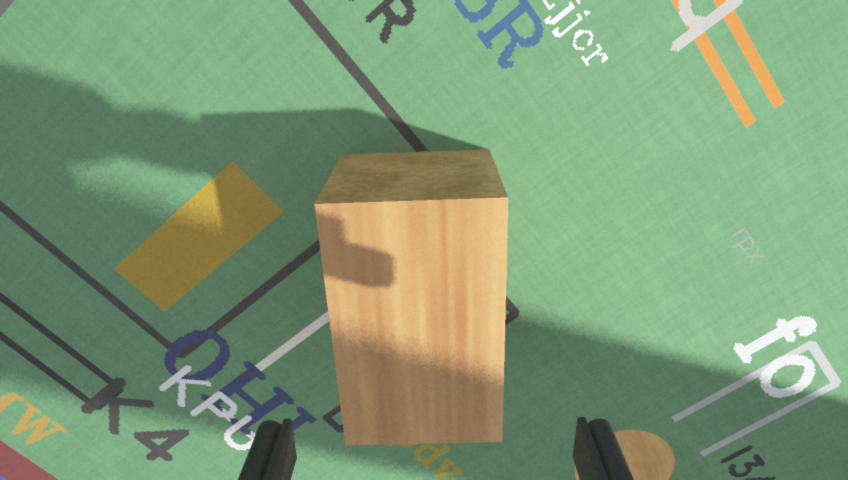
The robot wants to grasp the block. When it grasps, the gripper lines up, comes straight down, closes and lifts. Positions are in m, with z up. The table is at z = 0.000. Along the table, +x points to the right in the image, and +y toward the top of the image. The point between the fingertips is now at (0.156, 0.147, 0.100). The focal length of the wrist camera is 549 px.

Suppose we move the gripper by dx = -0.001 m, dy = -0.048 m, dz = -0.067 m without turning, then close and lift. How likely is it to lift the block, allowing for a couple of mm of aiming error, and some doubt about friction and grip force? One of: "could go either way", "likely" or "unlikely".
could go either way
